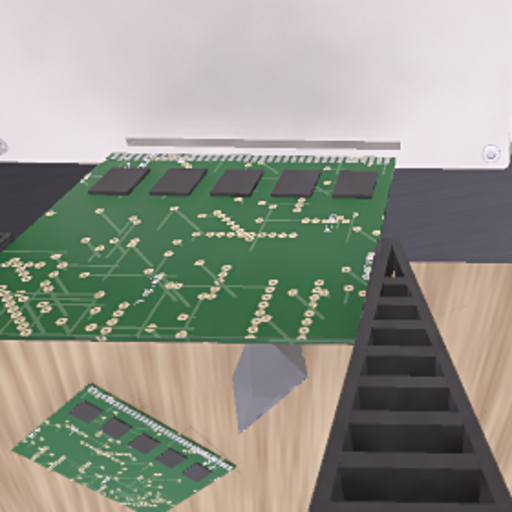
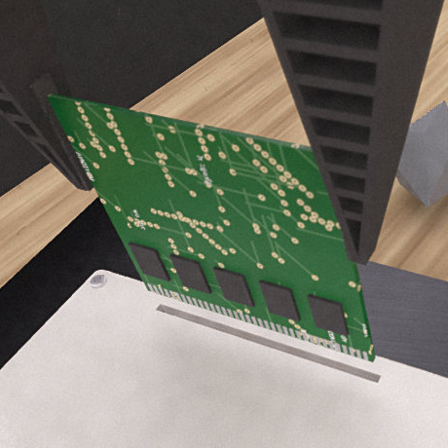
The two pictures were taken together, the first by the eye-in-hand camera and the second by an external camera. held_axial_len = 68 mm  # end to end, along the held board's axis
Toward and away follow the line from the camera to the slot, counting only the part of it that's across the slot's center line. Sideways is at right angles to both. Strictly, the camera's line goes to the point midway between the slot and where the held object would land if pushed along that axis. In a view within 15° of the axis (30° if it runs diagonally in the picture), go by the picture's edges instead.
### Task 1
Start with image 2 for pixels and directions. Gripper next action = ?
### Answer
It's lined up and straight, so slide it straight in.
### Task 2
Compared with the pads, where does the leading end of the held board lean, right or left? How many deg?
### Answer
0°
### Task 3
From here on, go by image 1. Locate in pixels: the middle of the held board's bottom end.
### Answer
(254, 157)
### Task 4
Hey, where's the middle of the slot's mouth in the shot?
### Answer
(263, 143)
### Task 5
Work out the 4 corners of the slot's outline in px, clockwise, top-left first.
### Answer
(127, 137), (397, 141), (397, 150), (130, 146)
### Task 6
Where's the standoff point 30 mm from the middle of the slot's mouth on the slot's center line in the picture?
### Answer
(227, 199)
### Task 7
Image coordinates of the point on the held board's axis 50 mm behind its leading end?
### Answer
(179, 273)
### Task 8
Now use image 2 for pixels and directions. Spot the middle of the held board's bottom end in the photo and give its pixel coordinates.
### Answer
(254, 322)
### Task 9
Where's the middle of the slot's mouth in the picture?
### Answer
(261, 340)
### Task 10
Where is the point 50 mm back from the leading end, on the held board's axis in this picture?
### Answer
(202, 186)
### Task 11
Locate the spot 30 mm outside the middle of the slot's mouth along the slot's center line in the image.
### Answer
(234, 269)
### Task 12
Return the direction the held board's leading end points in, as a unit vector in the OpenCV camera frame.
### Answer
[0.09, 0.73, 0.68]
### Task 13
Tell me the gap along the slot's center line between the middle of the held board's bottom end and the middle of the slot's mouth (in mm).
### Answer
8.3 mm
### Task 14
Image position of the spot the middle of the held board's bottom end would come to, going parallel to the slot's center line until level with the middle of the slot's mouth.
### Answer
(261, 340)
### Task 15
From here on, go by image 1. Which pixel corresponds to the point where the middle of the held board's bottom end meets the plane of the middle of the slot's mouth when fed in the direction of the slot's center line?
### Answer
(263, 143)
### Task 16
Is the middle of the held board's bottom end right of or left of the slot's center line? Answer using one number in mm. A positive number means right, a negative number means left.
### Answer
0.0
